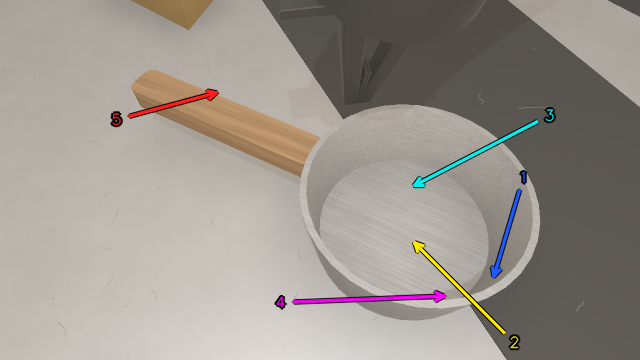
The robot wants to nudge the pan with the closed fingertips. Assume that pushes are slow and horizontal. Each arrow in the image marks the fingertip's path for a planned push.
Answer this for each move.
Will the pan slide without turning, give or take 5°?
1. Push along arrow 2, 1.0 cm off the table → Yes
